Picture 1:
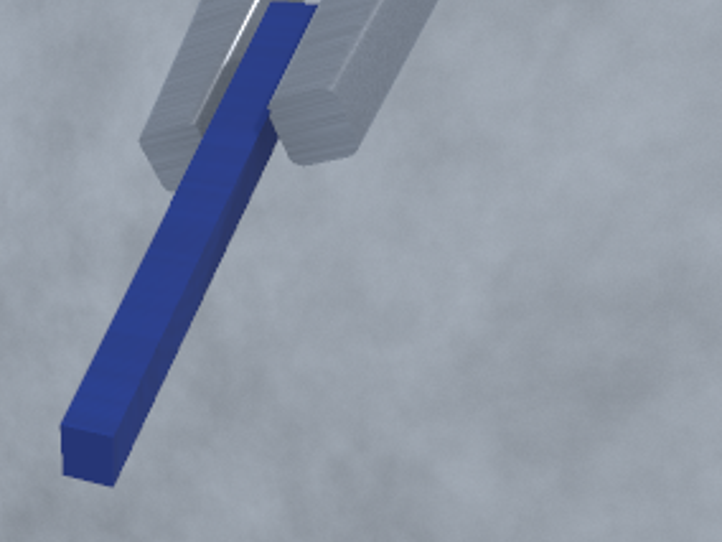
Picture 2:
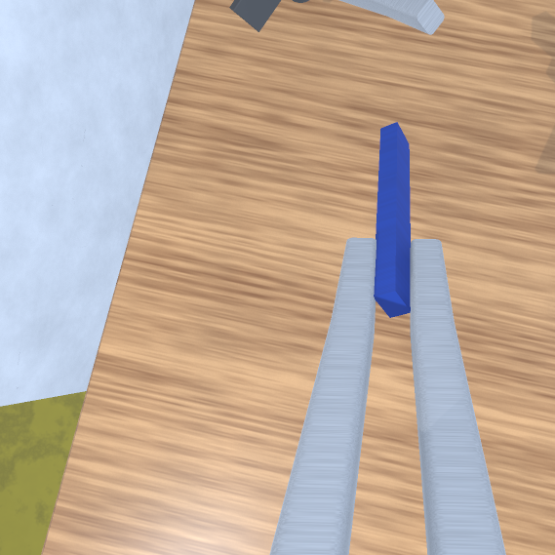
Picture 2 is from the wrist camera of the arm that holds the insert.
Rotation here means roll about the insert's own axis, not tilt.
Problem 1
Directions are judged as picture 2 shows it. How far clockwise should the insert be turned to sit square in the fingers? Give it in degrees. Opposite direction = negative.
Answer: +26
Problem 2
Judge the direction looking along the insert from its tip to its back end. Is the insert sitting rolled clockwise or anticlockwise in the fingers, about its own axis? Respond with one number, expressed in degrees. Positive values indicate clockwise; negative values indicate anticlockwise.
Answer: +26
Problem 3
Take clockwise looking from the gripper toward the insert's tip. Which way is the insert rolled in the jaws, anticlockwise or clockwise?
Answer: anticlockwise
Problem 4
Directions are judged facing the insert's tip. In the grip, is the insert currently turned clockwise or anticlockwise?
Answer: clockwise
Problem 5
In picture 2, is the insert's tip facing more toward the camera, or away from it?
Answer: away
